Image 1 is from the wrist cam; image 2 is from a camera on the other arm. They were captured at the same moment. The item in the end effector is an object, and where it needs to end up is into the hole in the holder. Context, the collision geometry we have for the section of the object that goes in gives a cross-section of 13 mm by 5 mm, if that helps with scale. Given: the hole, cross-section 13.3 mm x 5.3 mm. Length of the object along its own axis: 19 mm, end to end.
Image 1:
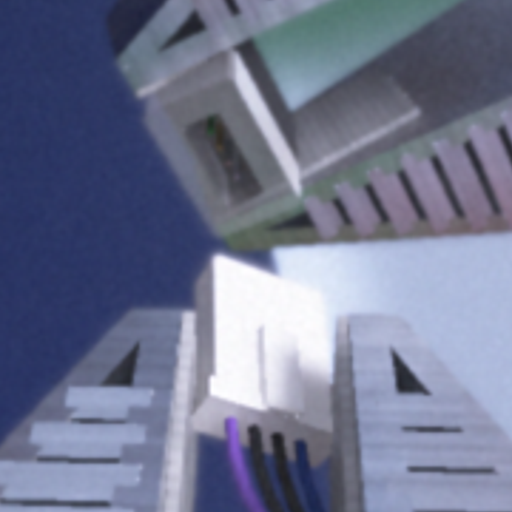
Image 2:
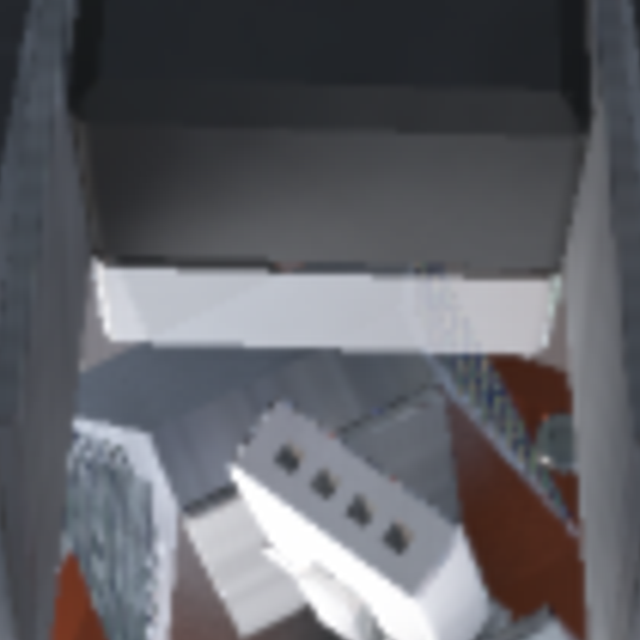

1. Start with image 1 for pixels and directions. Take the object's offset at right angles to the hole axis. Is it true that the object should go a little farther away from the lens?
Yes
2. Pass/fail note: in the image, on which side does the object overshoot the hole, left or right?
Right
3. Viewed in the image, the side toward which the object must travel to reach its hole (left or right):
Left
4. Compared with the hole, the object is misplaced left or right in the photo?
Right
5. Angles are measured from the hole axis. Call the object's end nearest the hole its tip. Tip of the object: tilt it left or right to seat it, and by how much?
Right by 2°
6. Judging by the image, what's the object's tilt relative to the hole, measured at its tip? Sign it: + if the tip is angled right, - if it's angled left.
-2°
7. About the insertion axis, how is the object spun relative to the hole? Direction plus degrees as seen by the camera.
CCW 36°
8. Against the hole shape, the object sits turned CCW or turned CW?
CCW
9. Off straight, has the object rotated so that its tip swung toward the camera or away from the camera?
Toward the camera
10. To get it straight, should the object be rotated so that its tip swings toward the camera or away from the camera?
Away from the camera
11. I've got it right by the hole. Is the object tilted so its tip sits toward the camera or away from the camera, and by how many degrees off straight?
Tip toward the camera, 9°
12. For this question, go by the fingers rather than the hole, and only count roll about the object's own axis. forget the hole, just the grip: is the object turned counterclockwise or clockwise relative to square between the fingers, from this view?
clockwise
